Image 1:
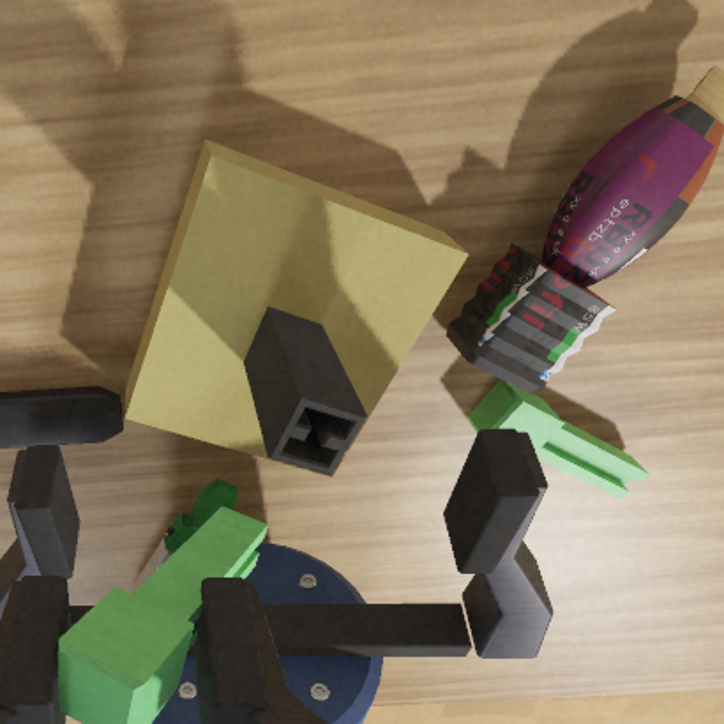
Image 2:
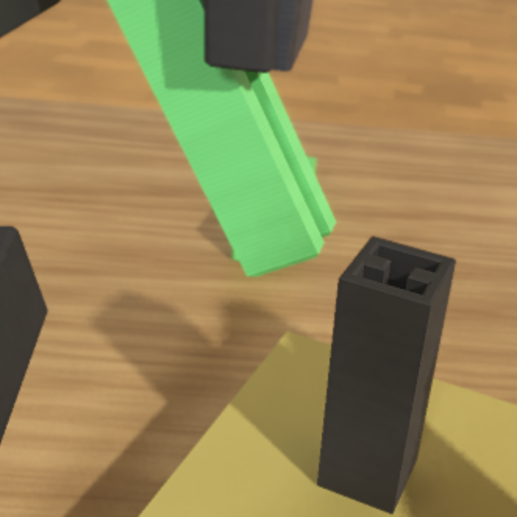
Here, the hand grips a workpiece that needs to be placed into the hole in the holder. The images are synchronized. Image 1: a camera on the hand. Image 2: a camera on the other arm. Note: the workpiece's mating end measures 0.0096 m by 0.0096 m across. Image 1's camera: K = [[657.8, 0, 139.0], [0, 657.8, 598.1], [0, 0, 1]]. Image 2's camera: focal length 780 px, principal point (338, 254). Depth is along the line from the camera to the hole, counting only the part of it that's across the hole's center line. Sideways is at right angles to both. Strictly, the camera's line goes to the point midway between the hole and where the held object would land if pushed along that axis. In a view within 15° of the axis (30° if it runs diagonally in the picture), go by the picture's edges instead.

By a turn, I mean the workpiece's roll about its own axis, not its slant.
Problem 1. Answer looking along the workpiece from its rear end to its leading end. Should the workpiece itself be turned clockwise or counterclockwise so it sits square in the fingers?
Counterclockwise
